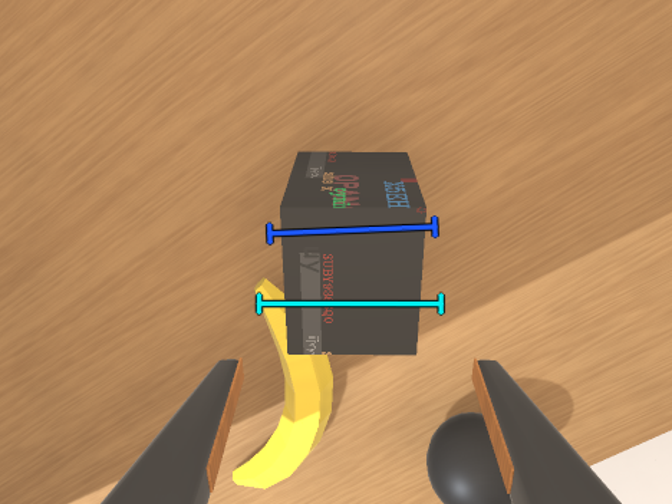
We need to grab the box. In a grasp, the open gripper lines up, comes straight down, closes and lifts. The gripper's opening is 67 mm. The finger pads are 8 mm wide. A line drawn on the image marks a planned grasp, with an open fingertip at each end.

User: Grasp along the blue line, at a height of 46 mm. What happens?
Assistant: It's held firmly, and lifts cleanly.
